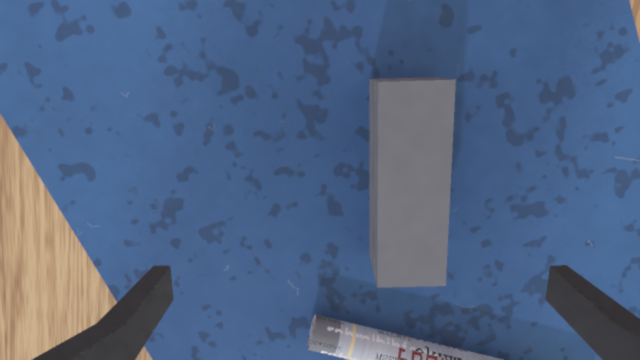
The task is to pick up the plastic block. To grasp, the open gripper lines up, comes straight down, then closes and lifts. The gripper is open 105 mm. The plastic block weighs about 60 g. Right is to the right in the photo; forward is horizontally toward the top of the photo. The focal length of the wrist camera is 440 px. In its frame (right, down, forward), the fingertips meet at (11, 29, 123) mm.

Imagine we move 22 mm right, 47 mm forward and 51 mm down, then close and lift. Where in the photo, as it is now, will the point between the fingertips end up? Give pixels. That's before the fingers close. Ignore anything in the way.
(412, 99)

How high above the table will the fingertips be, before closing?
27 mm

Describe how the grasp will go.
It's held firmly, and lifts cleanly.

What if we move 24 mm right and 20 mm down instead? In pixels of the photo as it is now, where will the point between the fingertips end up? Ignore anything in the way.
(427, 253)
